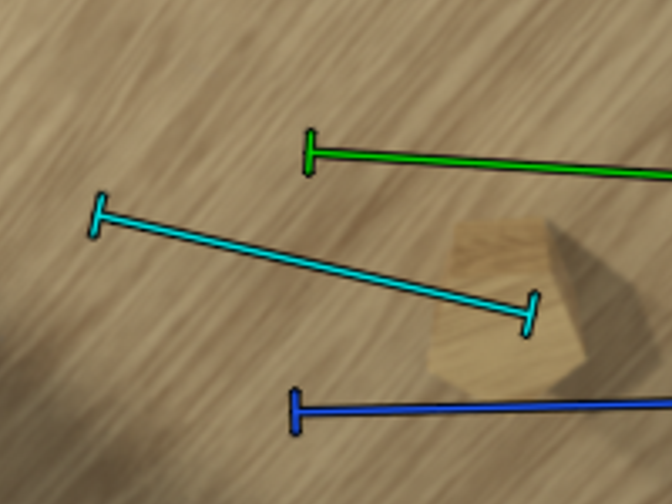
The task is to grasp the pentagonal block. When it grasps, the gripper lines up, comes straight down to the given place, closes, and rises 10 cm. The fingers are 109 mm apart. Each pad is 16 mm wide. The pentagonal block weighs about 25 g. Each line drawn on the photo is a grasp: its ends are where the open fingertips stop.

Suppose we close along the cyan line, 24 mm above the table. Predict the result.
A finger hits the pentagonal block on the way in.
